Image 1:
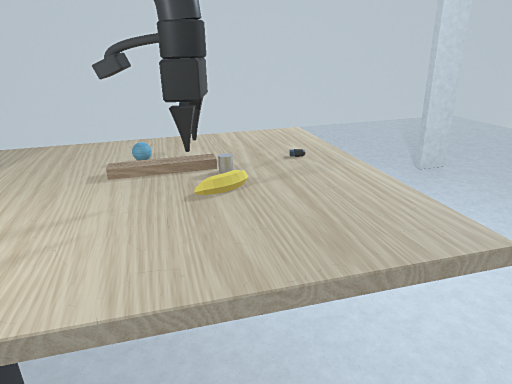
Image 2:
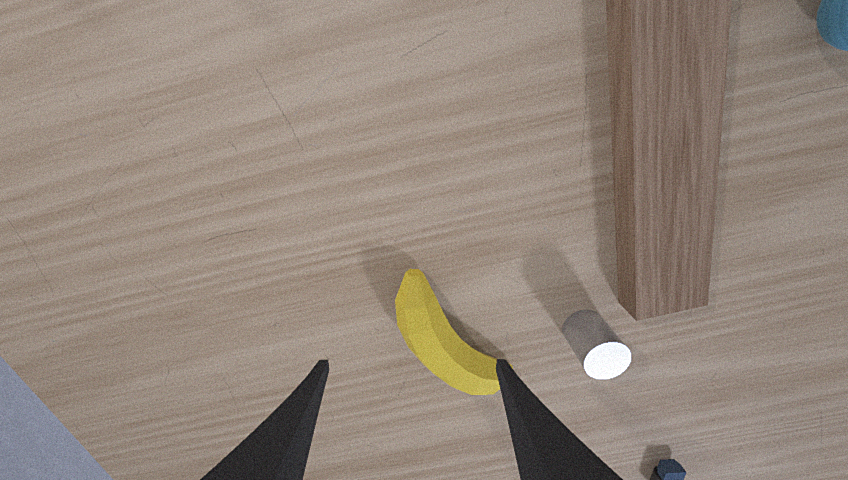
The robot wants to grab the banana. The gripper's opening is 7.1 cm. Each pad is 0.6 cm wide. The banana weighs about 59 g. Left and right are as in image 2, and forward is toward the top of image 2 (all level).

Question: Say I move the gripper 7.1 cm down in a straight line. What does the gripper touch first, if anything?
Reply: Nothing
